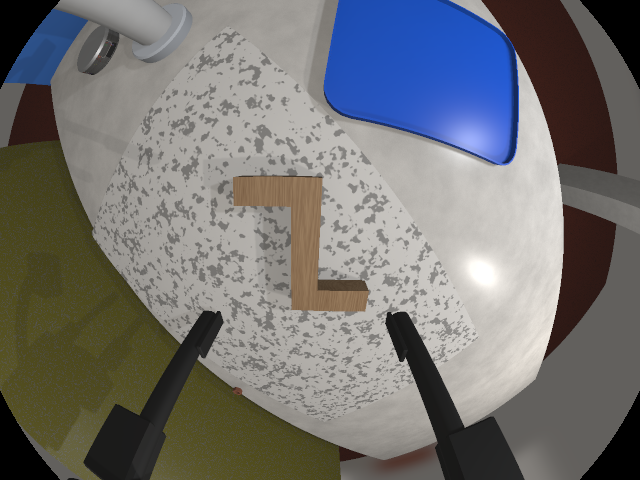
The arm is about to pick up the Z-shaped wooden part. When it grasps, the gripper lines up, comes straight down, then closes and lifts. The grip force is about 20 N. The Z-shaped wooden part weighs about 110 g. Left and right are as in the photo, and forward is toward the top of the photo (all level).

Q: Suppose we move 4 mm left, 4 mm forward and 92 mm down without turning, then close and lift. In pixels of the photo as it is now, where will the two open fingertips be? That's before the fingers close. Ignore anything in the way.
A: [252, 254] and [357, 253]

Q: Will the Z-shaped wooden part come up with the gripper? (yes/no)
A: no
